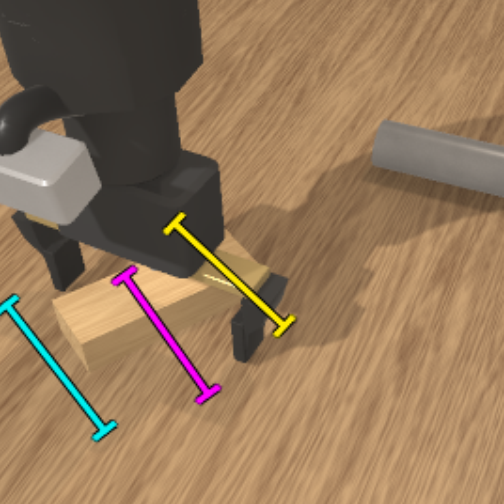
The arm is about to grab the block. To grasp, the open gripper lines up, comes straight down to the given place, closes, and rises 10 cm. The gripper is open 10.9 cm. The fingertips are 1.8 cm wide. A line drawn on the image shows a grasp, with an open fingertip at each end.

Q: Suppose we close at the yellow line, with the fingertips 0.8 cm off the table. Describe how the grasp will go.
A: It's held firmly, and lifts cleanly.
